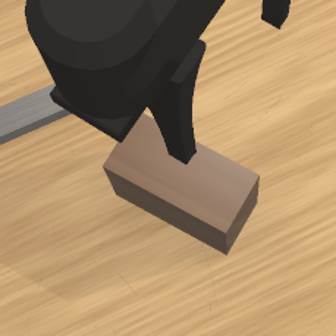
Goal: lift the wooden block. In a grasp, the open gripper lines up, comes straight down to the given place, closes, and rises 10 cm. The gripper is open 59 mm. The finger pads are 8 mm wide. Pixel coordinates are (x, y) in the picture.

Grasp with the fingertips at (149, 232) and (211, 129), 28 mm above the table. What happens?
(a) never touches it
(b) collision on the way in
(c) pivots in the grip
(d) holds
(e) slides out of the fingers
d
